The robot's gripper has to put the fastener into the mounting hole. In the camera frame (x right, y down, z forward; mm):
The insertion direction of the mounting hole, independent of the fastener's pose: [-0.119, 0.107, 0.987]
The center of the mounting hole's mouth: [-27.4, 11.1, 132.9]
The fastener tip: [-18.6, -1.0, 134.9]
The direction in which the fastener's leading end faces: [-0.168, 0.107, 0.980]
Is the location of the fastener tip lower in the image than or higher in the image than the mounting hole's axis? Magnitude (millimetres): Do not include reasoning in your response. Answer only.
Higher, 12.2 mm
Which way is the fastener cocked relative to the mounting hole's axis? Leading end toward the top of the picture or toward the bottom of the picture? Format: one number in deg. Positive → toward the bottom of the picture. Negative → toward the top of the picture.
0
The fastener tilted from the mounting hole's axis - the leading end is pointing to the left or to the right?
Left
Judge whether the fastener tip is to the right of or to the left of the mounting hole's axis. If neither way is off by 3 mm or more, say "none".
Right
